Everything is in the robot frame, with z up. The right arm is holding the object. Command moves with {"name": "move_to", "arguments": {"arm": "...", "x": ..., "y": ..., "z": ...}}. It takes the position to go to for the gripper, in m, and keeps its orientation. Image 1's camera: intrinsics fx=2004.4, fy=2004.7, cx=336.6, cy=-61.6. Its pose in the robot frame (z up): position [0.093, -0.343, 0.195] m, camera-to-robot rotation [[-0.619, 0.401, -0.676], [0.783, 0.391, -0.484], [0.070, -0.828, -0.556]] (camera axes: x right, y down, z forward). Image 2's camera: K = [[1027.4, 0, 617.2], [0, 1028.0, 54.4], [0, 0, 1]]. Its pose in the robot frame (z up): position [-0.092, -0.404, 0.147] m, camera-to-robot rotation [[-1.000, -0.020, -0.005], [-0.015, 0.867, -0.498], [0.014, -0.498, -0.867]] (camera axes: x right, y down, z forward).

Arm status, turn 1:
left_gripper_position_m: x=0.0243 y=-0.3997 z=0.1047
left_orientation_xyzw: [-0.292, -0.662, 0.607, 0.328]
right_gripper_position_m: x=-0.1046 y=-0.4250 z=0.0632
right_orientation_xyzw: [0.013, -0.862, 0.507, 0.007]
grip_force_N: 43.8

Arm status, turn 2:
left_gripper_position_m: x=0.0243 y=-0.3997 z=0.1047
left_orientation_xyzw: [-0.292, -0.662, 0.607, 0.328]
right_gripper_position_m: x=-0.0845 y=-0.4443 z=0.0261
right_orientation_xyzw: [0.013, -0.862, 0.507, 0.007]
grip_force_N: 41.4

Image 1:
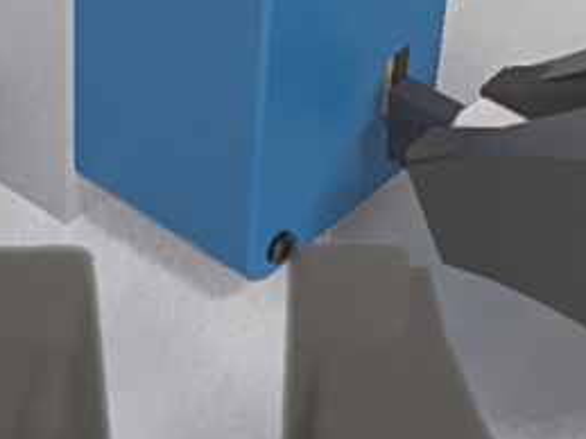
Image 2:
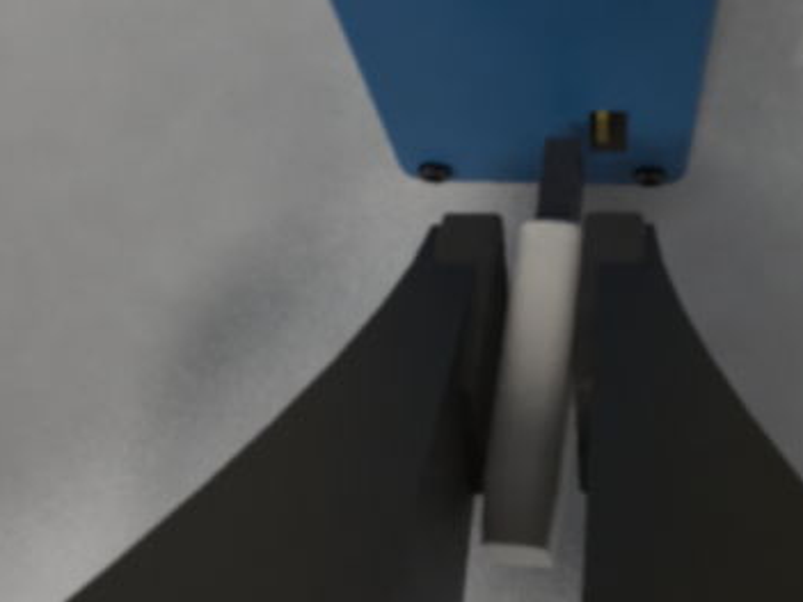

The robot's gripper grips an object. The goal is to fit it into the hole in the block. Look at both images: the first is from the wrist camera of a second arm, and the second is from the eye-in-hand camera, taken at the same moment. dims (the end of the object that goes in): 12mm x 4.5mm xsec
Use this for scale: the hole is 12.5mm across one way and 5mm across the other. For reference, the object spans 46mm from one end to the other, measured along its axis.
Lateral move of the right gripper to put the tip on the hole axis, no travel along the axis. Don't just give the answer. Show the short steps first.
Now at x=-0.0845 y=-0.4443 z=0.0261
Move by x=-0.0054 y=0.0000 z=-0.0001
x: -0.0845 - 0.0054 = -0.0899
y: -0.4443 + 0.0000 = -0.4443
z: 0.0261 - 0.0001 = 0.0260
=> {"name": "move_to", "arguments": {"arm": "right", "x": -0.0899, "y": -0.4443, "z": 0.0260}}
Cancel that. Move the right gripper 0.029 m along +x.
{"name": "move_to", "arguments": {"arm": "right", "x": -0.0555, "y": -0.4443, "z": 0.0261}}
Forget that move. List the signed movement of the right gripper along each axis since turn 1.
x=0.0201 y=-0.0193 z=-0.0371
